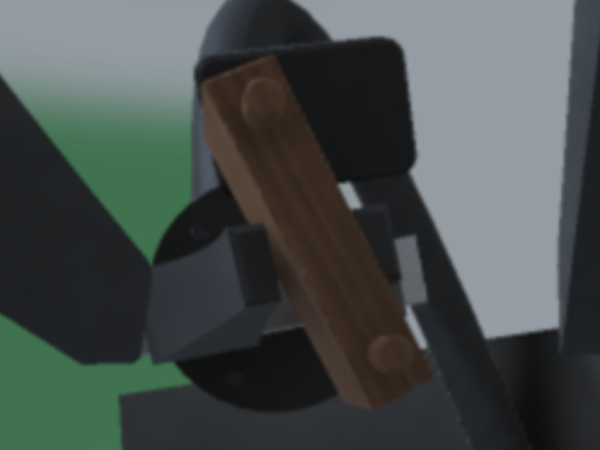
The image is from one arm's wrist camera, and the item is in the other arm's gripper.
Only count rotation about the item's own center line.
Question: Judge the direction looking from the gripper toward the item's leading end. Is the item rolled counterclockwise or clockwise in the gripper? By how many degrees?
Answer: clockwise, 16°
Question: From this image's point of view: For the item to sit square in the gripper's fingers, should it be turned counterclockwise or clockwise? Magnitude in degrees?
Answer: clockwise, 16°
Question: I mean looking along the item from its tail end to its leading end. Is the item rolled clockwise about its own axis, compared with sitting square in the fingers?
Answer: yes
